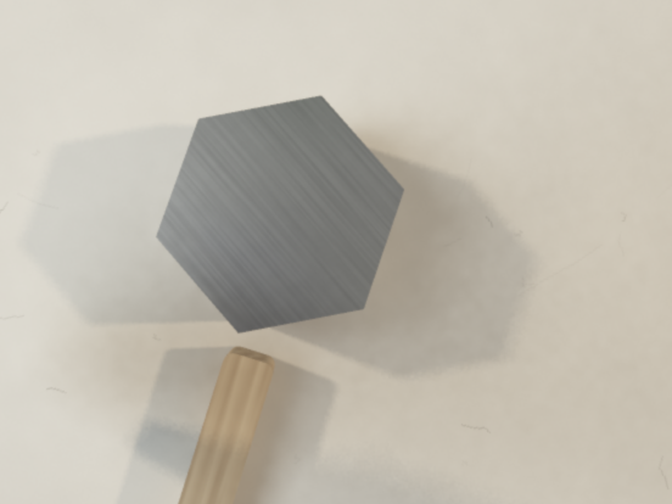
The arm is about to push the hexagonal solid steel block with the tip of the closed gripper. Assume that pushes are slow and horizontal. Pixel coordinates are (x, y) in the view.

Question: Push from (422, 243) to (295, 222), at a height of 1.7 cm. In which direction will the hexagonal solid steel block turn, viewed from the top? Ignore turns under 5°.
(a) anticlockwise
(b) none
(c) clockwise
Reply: b
